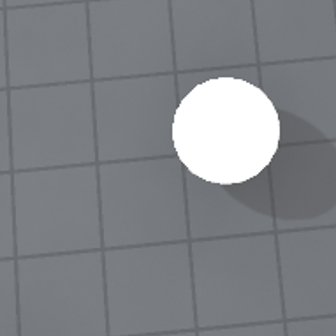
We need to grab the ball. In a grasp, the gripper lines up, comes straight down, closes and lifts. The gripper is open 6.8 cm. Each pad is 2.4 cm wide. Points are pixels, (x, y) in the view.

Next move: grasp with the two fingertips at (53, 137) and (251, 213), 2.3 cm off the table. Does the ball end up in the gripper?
No.
